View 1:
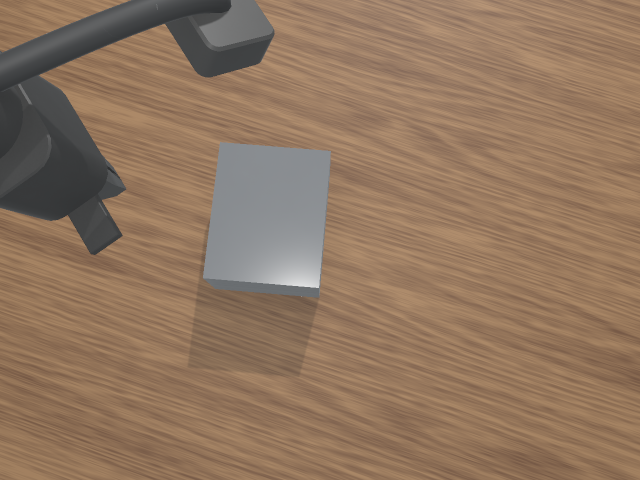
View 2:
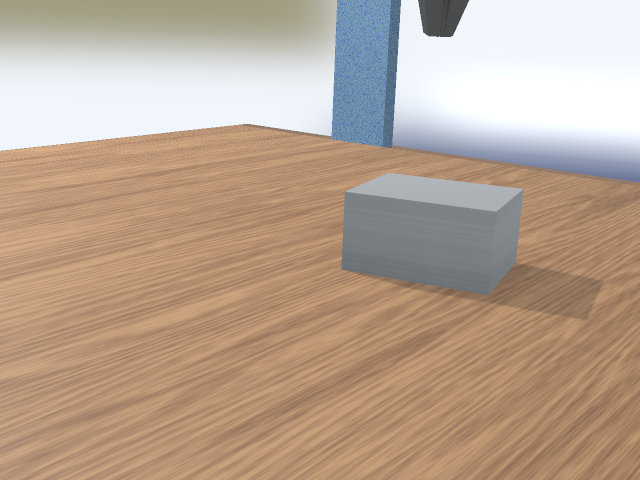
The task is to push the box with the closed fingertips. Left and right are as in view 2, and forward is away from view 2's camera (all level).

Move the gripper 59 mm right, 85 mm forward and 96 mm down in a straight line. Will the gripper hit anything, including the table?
No
